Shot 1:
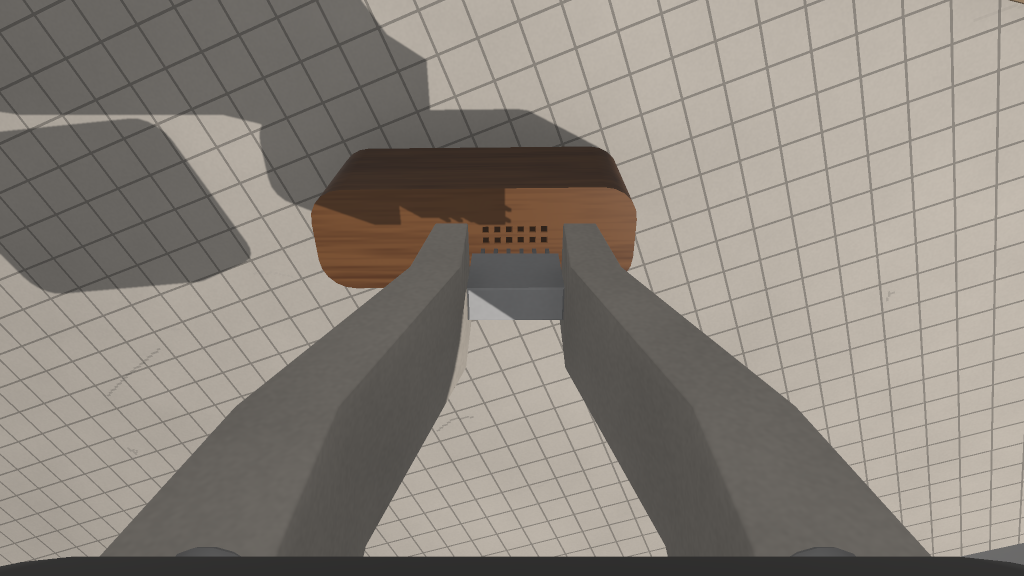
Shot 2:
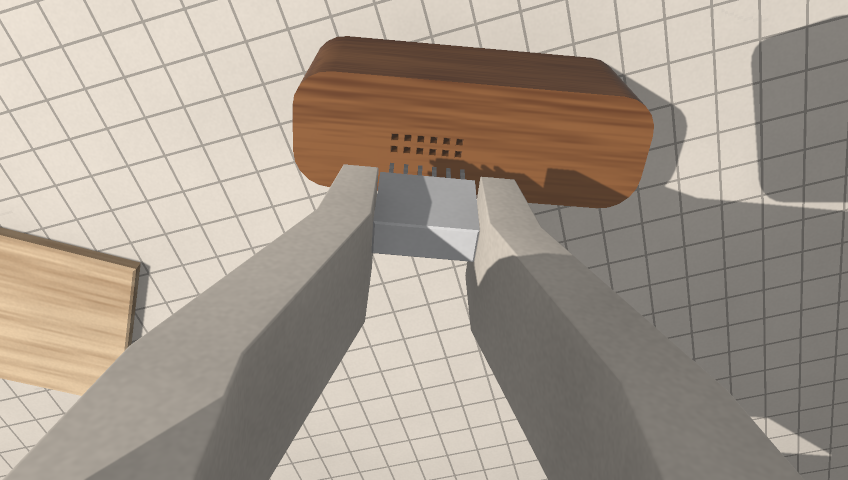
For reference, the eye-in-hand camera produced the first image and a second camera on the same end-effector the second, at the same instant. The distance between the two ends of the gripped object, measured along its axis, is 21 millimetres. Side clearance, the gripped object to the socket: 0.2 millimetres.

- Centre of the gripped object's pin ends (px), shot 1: (515, 256)
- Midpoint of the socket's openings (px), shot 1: (514, 234)
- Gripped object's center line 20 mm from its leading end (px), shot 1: (515, 301)
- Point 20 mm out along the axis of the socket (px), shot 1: (514, 280)
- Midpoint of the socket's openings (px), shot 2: (427, 145)
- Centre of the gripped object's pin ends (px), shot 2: (426, 174)
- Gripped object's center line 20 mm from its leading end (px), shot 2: (424, 237)
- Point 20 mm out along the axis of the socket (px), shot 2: (427, 190)
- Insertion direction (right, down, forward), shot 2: [0.00, -0.50, 0.86]
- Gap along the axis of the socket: 12 mm
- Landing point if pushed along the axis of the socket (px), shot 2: (426, 149)
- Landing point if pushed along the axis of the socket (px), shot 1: (515, 231)
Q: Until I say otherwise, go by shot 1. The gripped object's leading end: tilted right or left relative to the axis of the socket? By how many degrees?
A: 0 degrees
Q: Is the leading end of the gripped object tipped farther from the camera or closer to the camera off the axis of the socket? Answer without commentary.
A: Farther
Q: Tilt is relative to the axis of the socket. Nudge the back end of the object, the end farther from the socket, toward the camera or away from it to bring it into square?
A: Away from it
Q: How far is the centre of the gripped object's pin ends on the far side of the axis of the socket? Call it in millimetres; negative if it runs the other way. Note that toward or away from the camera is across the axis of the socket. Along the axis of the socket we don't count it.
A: -1
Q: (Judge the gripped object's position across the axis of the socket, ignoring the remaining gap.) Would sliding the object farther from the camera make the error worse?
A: No
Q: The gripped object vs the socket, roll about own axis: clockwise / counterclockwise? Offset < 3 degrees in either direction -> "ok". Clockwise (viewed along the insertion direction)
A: ok
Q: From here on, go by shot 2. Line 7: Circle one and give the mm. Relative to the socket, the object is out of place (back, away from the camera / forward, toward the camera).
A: Back, away from the camera, 1 mm
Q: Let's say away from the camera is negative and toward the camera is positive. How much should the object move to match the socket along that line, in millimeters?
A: +1 mm
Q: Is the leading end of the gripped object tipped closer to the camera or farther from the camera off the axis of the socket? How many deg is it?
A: Closer, 5 degrees
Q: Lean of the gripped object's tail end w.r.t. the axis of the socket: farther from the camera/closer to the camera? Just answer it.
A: Farther
